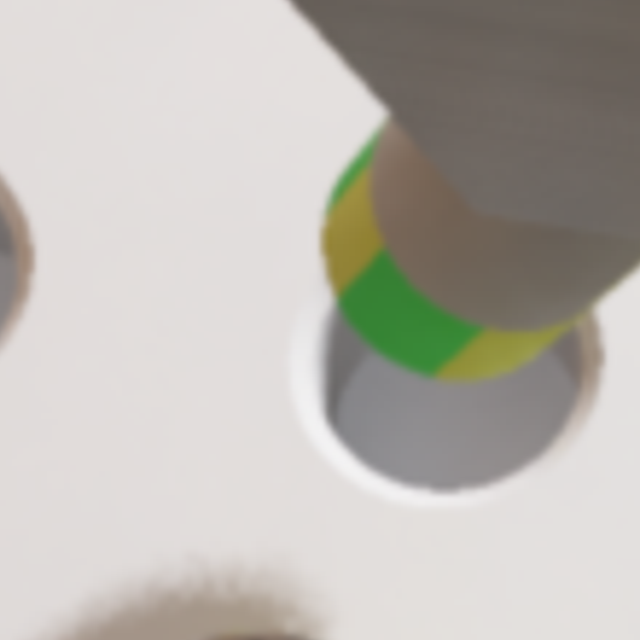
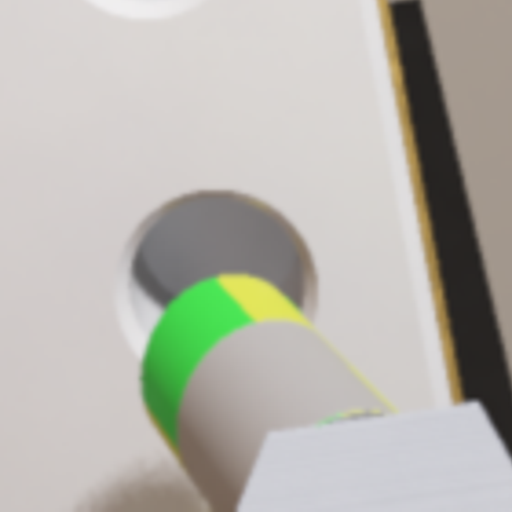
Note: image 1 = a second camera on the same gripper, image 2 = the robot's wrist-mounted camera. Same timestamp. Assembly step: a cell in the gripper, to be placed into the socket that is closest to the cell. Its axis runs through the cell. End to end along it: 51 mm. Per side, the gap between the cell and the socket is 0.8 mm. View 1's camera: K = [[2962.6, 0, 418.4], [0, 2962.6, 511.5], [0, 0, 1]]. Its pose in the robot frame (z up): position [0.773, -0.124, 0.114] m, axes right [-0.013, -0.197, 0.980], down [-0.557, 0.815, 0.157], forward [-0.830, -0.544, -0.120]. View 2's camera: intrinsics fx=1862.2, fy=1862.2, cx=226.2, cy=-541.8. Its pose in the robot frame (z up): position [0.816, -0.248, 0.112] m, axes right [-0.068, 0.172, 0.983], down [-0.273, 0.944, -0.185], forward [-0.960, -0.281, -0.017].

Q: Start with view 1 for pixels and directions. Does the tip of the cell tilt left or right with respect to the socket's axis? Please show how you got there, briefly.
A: Tip at (448, 253)
10 mm back along its center line: (507, 193)
If it were straight, that would be at (436, 175)
The difference has a component of 67.2 px right
At about 20.02 px/mm, that's 67.2 / 20.02 = 3.4 mm
Its rear end leans asin(3.4 / 10) = 20° that way, so its tip points left
=> Left

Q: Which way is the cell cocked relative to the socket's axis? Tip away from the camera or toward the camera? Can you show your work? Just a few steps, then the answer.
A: Tip at (448, 253)
10 mm back along its center line: (507, 193)
If it were straight, that would be at (436, 175)
The difference has a component of 23.5 px toward the camera
At about 18.33 px/mm, that's 23.5 / 18.33 = 1.3 mm
Its rear end leans asin(1.3 / 10) = 7° that way, so its tip points away from the camera
=> Away
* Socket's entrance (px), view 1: (446, 357)
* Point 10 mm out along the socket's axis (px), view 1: (435, 291)
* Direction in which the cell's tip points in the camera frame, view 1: [-0.29, 0.22, 0.93]
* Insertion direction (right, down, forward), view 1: [0.07, 0.31, 0.95]
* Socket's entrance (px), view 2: (216, 291)
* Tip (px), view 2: (222, 363)
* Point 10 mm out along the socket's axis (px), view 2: (213, 344)
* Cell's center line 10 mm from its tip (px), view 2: (266, 416)
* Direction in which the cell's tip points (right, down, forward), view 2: [-0.34, 0.05, 0.94]
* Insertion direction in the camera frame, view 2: [0.02, 0.00, 1.00]
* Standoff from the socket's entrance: 14.6 mm
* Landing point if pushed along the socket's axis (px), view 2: (225, 284)
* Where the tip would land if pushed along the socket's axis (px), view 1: (463, 352)

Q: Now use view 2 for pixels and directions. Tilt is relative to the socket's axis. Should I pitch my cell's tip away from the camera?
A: No.

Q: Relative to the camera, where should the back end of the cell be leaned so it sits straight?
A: Away from the camera
